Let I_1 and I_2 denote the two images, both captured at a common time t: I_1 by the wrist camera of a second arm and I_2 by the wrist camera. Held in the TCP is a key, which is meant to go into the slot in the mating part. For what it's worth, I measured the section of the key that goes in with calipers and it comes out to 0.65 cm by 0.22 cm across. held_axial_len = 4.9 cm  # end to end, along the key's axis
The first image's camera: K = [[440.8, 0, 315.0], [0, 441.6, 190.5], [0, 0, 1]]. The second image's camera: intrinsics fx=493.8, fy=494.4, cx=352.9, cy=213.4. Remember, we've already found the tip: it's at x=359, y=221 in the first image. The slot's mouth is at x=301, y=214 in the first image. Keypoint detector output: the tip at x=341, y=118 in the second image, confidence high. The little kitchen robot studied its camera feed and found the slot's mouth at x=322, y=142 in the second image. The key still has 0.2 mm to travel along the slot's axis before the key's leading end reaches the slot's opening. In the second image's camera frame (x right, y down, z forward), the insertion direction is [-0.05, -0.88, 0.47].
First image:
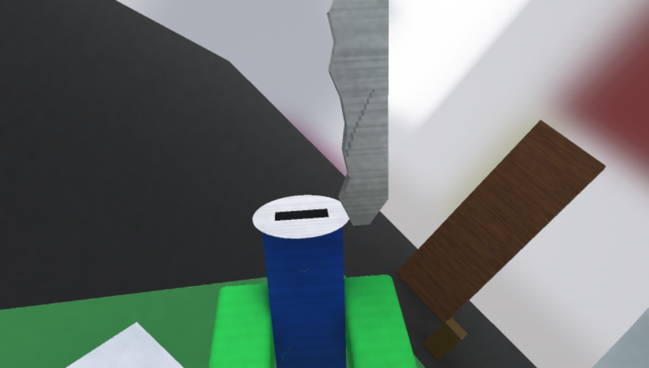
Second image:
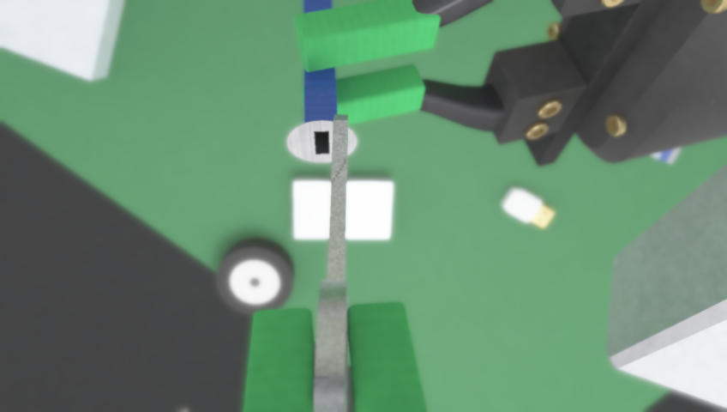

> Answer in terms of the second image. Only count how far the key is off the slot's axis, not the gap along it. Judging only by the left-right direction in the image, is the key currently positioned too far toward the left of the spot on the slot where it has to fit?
No

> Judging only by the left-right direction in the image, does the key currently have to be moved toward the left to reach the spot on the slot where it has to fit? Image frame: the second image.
Yes

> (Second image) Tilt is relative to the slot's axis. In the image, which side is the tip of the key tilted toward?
Right

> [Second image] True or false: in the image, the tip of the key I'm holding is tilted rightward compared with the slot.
True

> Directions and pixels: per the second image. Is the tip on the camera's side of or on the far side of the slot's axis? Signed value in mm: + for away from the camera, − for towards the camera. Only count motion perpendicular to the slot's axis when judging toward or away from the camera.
-6.9

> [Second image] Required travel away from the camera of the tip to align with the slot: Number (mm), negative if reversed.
6.9

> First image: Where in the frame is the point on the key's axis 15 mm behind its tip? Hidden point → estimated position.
x=357, y=95

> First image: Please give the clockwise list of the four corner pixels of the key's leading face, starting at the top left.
x=350, y=218, x=365, y=217, x=369, y=224, x=353, y=225

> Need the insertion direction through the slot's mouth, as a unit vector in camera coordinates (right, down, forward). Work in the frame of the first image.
[0.05, 0.92, 0.39]

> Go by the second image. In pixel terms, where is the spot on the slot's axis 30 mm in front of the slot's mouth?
x=326, y=308

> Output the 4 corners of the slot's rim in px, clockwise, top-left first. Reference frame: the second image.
x=313, y=131, x=329, y=130, x=329, y=153, x=315, y=154

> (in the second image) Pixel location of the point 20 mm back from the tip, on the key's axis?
x=338, y=227

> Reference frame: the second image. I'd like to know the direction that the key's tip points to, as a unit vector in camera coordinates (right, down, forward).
[0.01, -0.88, 0.47]

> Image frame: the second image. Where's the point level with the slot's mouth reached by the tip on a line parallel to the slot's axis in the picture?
x=341, y=117

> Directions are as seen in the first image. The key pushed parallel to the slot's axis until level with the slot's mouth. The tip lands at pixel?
x=359, y=223

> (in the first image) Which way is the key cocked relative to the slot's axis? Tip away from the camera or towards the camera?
Towards

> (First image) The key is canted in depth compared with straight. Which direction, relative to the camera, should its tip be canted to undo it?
Away from the camera

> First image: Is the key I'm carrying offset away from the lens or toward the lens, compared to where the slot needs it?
It's offset toward the lens.

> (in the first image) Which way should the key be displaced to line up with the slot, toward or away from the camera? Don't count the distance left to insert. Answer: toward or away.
away
